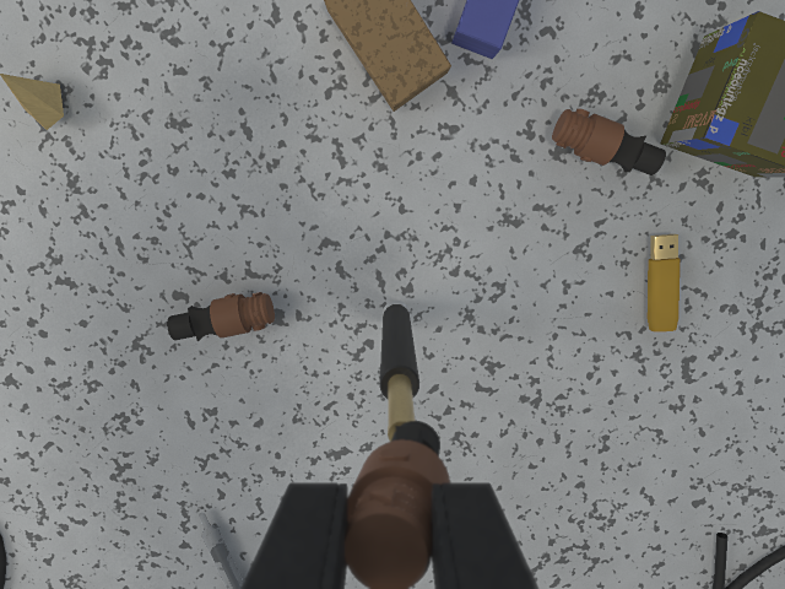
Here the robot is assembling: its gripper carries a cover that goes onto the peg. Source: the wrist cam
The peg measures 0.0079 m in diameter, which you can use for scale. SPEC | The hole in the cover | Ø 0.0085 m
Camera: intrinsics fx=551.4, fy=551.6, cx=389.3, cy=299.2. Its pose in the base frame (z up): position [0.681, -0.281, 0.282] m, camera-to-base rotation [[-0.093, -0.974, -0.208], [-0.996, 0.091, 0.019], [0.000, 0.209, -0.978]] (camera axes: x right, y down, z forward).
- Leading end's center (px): (416, 443)
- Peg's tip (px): (402, 434)
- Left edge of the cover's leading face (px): (392, 444)
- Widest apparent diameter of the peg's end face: 29 px
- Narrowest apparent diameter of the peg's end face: 26 px
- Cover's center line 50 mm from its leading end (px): (386, 549)
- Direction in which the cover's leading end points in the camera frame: [0.15, -0.11, 0.98]
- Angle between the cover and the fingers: 10°
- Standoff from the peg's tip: 6 mm
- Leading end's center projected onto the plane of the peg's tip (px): (415, 434)
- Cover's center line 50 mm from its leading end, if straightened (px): (429, 576)
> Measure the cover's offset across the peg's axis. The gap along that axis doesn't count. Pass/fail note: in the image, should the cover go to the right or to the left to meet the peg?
To the left
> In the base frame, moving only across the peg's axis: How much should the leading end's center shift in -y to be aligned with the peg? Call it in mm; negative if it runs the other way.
-4
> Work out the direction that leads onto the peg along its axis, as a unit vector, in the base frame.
[0.00, 0.00, -1.00]
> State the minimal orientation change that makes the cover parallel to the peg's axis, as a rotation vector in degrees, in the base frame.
[8, -6, 0]
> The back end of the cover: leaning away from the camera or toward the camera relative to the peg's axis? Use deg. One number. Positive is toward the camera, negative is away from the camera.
6
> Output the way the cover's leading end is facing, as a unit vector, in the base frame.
[-0.11, -0.14, -0.98]
